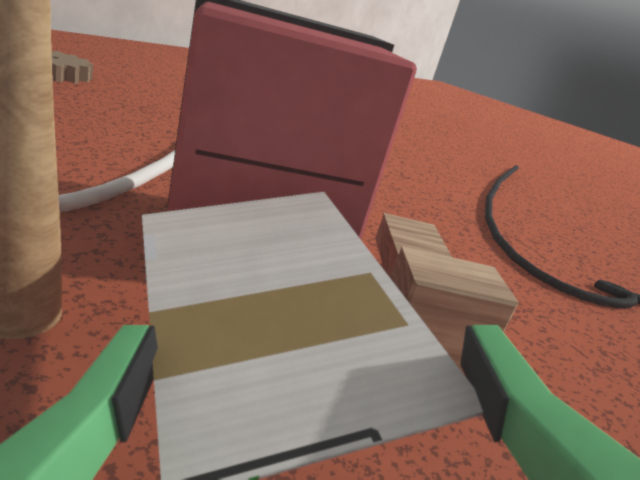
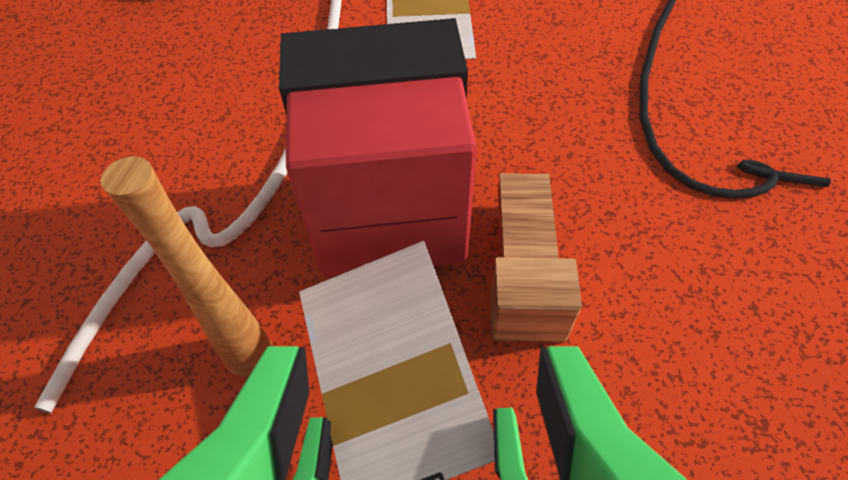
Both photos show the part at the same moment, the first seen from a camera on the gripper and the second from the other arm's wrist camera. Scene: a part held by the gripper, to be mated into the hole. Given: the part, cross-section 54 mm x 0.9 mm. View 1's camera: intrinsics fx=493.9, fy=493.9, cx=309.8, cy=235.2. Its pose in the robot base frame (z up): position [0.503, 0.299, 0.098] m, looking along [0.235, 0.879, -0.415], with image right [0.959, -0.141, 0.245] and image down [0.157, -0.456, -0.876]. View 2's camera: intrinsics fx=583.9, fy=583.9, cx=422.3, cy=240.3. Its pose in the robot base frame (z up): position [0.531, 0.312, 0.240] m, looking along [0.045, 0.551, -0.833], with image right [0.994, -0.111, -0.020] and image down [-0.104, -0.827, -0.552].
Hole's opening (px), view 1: [283, 168]
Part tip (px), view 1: [237, 203]
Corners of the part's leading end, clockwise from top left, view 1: [147, 213], [319, 192], [319, 194], [147, 216]
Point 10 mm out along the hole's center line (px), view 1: [286, 179]
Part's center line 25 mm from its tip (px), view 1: [256, 248]
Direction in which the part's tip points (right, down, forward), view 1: [-0.31, -0.50, 0.81]
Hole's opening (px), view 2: [389, 224]
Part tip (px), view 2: [361, 266]
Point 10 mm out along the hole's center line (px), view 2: [391, 245]
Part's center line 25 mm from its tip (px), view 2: [377, 321]
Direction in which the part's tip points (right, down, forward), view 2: [-0.29, -0.81, 0.51]
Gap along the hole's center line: 12.7 mm
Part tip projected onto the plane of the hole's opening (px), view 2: [359, 240]
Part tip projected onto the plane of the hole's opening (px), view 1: [237, 187]
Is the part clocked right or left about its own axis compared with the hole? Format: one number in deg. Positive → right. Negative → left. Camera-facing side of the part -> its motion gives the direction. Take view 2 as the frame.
-14
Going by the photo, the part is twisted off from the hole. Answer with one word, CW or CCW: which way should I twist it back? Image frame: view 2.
CW
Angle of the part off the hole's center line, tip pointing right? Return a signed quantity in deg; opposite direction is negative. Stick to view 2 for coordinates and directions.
-11
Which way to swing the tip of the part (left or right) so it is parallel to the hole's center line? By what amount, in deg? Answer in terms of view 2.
11° right
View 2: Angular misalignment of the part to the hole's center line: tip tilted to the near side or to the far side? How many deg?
1° to the near side
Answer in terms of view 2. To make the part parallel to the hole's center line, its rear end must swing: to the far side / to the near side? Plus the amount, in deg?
1° to the near side
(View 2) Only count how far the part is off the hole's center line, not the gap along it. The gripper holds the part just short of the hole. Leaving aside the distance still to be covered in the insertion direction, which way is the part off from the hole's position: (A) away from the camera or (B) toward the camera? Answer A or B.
A
